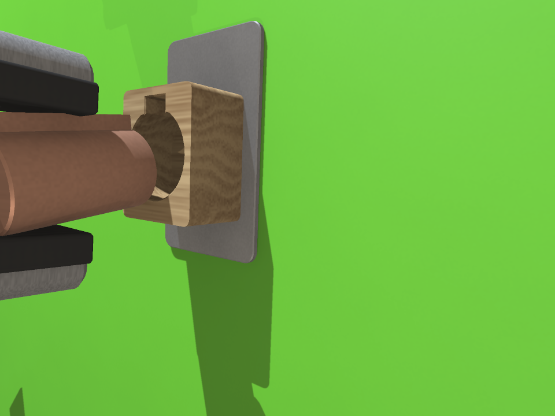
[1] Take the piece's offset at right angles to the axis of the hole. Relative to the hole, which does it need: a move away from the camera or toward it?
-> toward
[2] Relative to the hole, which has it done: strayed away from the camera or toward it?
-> away
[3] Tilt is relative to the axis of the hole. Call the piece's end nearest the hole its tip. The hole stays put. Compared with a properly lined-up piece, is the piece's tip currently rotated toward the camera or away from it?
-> The tip is rotated 8° away from the camera.
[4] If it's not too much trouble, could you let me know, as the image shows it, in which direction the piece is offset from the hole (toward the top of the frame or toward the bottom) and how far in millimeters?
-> Toward the bottom of the frame, 4 mm
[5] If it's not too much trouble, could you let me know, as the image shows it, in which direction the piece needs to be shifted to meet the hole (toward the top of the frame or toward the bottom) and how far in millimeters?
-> Toward the top of the frame, 4 mm
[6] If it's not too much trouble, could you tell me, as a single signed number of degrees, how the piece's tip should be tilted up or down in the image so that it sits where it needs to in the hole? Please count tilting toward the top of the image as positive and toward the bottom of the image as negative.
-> -7°
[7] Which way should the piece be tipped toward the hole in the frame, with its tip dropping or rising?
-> dropping
